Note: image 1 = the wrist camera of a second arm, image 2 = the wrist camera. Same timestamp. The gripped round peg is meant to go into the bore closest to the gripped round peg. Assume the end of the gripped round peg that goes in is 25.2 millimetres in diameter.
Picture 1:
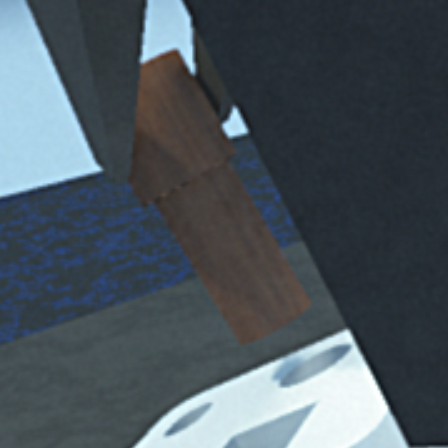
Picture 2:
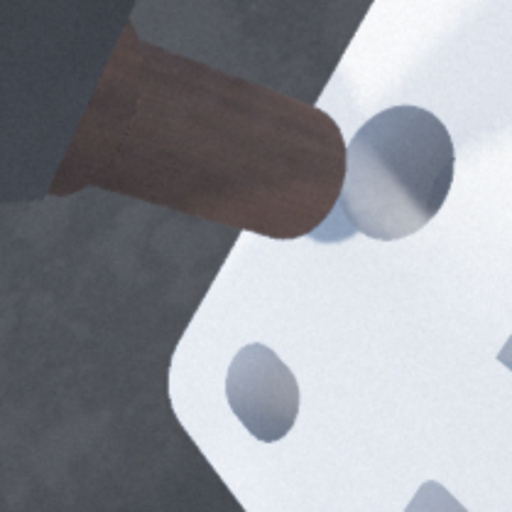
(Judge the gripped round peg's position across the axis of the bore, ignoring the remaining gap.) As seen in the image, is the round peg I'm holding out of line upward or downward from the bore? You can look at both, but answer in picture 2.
downward
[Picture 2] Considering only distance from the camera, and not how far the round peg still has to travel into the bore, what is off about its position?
It is too far from the camera
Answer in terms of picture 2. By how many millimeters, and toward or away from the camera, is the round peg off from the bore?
8 mm away from the camera.
